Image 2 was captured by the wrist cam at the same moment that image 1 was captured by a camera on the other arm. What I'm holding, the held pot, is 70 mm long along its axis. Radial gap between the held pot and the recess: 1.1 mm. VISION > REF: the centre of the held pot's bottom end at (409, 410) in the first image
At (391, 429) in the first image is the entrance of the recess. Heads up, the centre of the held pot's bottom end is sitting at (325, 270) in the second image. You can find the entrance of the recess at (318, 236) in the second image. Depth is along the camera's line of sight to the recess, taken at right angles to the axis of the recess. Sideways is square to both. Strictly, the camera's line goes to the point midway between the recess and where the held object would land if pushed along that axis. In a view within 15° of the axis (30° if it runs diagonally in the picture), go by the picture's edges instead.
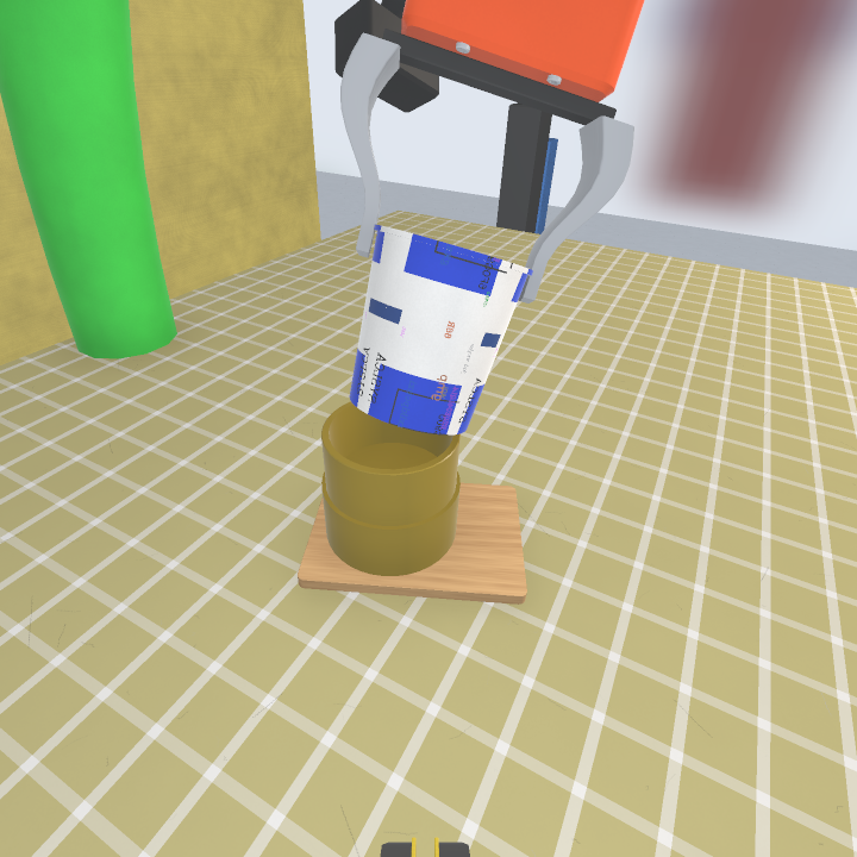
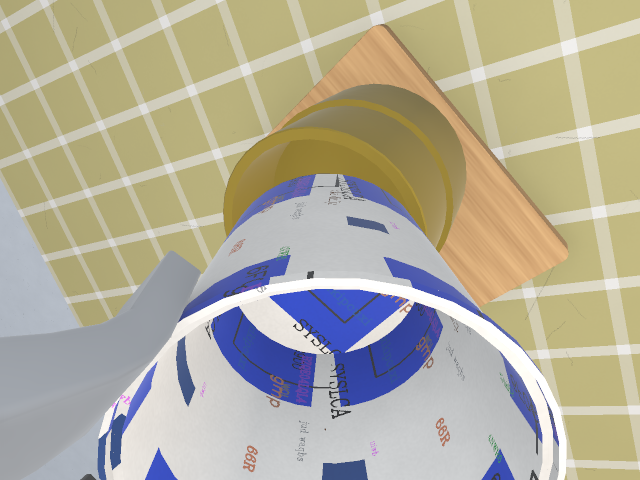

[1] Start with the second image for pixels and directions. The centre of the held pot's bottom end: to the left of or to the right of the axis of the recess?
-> right
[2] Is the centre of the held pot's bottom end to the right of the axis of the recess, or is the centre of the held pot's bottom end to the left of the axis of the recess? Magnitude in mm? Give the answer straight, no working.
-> 7.8 mm right
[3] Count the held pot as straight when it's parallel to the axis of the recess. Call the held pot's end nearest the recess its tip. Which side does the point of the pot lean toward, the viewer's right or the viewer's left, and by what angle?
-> The viewer's left, 15°
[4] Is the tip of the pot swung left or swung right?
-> It's swung left.
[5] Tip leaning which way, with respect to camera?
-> Away from the camera.
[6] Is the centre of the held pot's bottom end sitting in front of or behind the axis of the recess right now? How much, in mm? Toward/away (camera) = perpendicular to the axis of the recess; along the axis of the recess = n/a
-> 0.1 mm behind
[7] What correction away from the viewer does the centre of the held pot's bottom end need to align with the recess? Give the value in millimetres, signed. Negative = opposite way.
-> -0.1
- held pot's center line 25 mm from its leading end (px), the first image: (424, 356)
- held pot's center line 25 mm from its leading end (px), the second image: (327, 319)
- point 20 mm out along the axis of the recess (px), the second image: (288, 268)
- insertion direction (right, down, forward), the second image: [0.37, -0.40, 0.84]
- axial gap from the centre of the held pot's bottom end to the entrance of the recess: 10.1 mm
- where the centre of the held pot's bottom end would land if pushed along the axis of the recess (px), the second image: (338, 254)
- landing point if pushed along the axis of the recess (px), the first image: (408, 429)
